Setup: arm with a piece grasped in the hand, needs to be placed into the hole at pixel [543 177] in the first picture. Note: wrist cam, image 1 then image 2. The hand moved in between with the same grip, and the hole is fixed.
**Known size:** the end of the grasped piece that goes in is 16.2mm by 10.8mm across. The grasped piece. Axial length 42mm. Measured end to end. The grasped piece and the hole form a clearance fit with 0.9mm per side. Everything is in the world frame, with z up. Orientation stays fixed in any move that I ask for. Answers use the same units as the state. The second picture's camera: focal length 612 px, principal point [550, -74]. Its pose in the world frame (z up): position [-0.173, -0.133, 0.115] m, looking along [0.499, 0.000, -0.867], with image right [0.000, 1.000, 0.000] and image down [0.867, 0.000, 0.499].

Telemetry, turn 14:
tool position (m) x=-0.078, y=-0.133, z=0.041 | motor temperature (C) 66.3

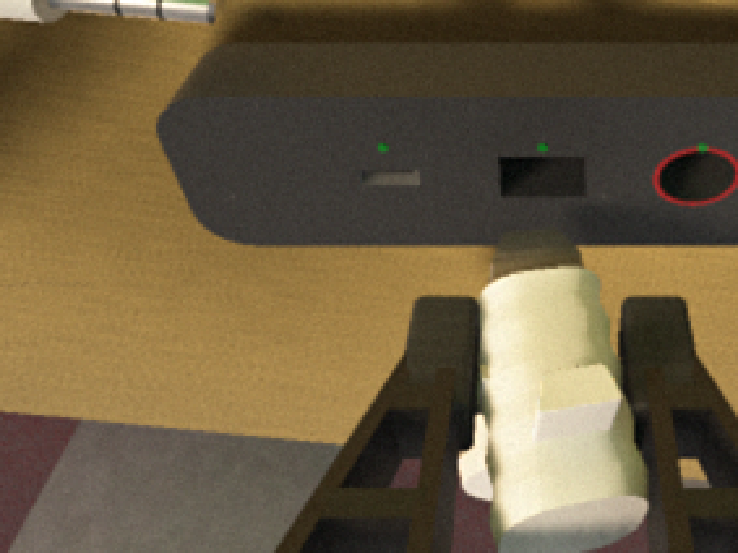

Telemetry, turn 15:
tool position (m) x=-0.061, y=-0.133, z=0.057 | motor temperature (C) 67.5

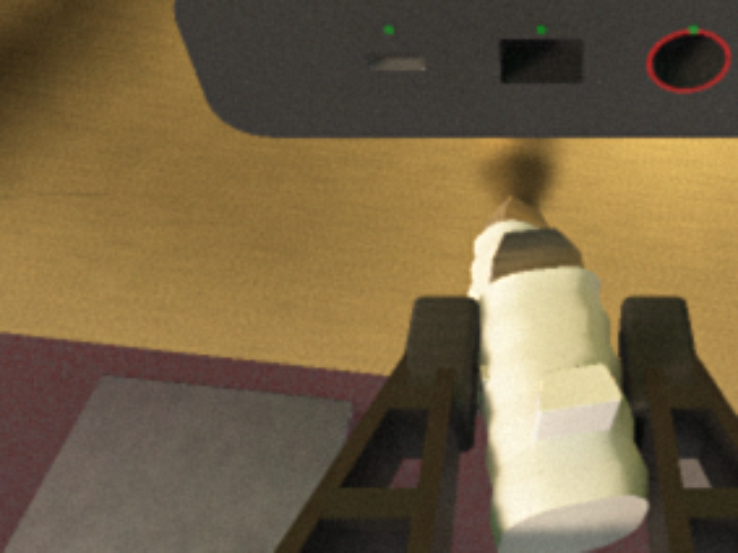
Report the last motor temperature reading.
67.5 C

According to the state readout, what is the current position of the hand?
x=-0.061, y=-0.133, z=0.057
